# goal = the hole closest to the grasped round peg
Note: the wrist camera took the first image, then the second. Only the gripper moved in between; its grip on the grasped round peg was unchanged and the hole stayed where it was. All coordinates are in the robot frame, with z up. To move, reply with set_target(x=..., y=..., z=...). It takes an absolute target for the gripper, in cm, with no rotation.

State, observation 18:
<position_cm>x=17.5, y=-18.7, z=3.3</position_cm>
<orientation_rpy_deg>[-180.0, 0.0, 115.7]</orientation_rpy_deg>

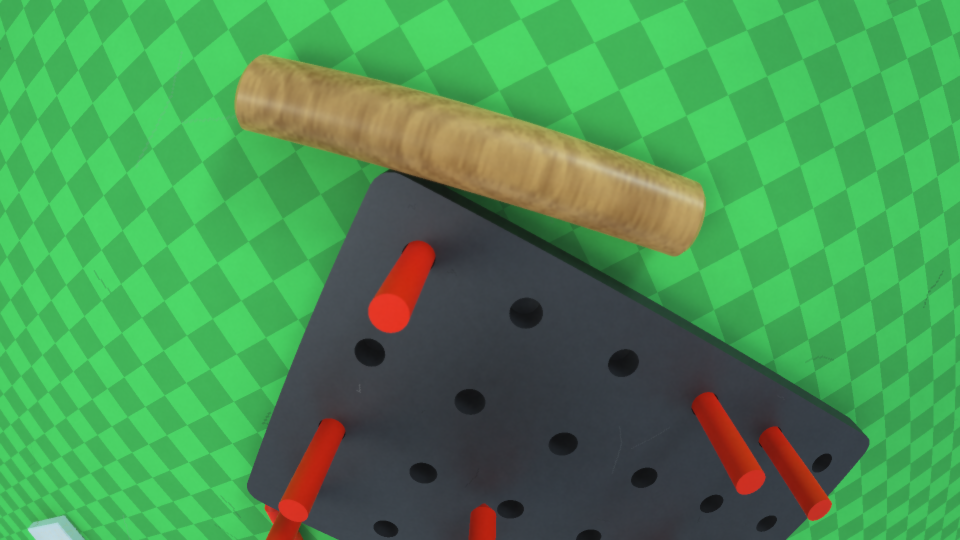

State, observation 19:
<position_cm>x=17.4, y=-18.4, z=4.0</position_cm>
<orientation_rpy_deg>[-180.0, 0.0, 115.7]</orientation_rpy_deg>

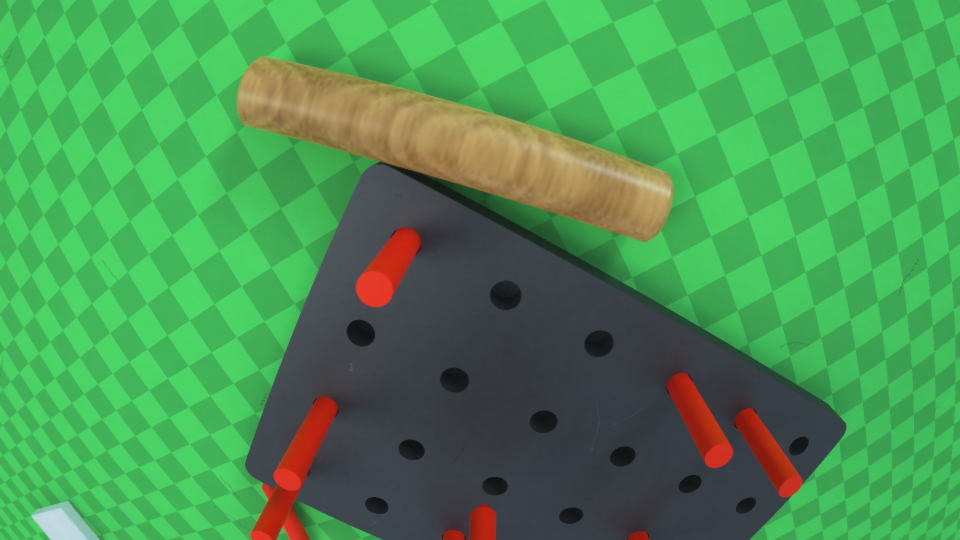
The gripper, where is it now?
x=17.4, y=-18.4, z=4.0
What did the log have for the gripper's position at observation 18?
x=17.5, y=-18.7, z=3.3
